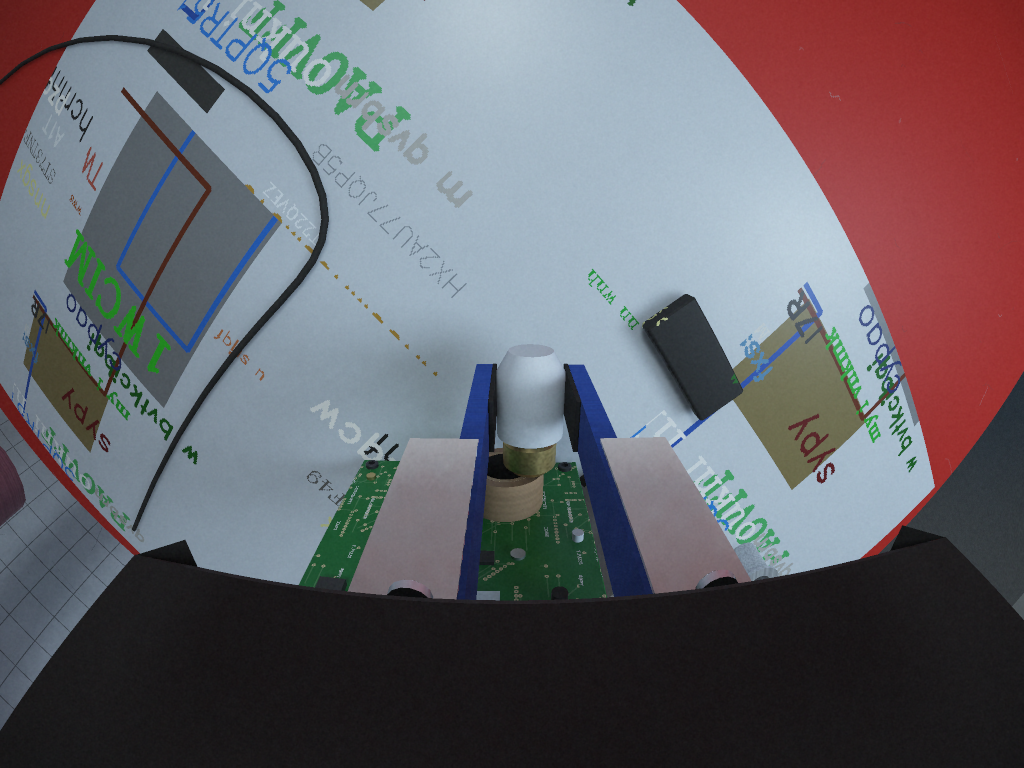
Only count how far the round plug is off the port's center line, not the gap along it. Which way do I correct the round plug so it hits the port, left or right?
left
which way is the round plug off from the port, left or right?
right
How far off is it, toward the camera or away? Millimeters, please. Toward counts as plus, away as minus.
+5.7 mm
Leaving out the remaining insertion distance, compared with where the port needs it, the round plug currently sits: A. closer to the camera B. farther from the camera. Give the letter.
A
